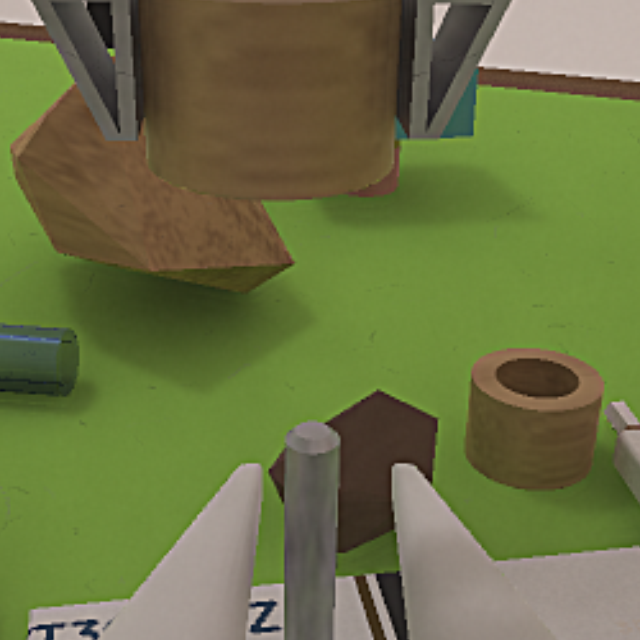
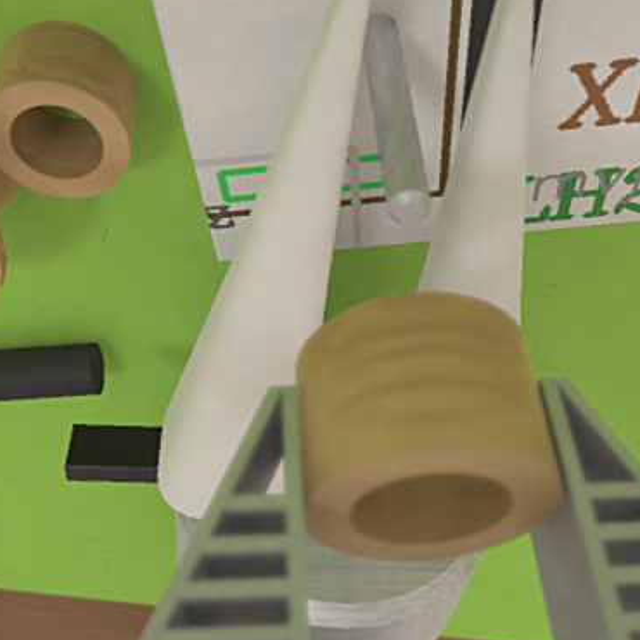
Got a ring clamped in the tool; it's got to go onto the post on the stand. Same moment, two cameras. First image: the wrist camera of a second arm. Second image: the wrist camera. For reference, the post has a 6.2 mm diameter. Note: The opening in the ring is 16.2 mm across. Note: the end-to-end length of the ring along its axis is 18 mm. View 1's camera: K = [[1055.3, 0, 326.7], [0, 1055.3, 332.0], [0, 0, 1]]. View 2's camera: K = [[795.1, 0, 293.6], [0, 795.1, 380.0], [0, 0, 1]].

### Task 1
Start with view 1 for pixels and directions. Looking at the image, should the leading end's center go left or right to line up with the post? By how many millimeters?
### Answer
4.7 mm right
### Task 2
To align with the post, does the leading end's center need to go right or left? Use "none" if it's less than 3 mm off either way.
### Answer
Right
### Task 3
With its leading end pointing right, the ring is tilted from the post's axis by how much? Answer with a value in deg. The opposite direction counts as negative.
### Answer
0
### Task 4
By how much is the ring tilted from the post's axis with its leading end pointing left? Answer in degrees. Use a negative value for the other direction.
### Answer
0
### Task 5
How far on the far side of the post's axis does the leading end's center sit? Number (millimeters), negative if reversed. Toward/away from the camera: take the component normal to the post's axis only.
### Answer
+5.0
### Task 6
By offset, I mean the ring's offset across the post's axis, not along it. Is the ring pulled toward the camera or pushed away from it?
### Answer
pushed
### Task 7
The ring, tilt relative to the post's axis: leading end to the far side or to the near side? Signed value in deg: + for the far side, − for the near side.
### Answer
0
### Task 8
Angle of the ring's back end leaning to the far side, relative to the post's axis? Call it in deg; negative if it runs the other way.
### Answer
0
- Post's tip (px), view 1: x=312, y=430
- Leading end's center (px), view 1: x=271, y=161
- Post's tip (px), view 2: x=410, y=213
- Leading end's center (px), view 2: x=408, y=364
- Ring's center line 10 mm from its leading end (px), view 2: x=420, y=442
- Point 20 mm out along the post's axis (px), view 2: x=429, y=326
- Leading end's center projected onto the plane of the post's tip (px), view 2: x=382, y=184
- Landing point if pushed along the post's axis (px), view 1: x=271, y=407
